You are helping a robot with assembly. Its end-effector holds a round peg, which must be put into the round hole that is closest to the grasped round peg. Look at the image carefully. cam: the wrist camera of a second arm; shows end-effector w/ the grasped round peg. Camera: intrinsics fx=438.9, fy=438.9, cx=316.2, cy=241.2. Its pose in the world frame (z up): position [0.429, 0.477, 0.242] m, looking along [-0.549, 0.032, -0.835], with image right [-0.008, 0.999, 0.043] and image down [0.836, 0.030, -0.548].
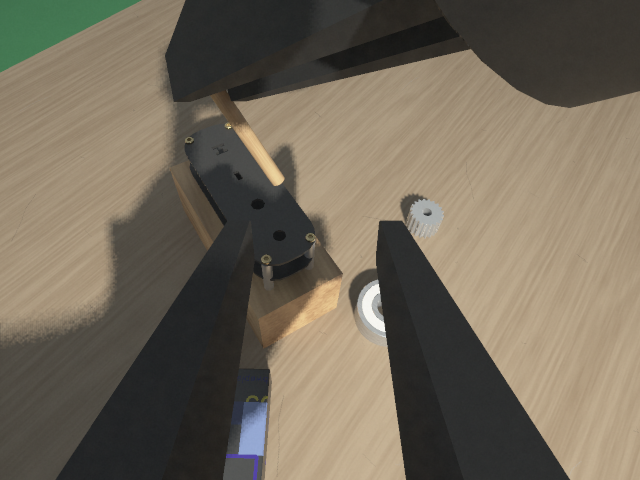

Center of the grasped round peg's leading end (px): x=278, y=181
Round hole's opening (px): x=279, y=235
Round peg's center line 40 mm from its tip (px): x=225, y=103
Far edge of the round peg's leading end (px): x=279, y=177
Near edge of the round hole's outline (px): x=279, y=240
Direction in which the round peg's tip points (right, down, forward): [0.44, 0.63, 0.64]
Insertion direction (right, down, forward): [-0.04, 0.55, 0.84]
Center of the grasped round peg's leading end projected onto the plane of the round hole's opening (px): x=280, y=224
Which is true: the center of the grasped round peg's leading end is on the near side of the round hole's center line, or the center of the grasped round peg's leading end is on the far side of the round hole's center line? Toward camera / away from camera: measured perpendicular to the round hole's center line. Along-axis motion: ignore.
Far side
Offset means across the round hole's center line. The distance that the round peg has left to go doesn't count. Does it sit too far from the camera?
Yes.
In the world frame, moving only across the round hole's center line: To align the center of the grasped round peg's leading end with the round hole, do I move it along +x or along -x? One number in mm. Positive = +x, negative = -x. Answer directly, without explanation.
6.7
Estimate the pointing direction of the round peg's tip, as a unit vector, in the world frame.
[0.17, 0.48, -0.86]
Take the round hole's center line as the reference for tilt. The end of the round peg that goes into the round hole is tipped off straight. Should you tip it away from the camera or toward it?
away
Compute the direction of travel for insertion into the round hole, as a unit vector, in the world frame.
[0.00, 0.00, -1.00]
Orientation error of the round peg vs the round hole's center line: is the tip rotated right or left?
Right
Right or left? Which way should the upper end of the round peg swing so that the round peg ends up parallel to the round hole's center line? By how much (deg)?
Right, 27.3°
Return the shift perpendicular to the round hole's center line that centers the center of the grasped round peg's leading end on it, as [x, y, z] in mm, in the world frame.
[6.7, -0.2, 0.0]
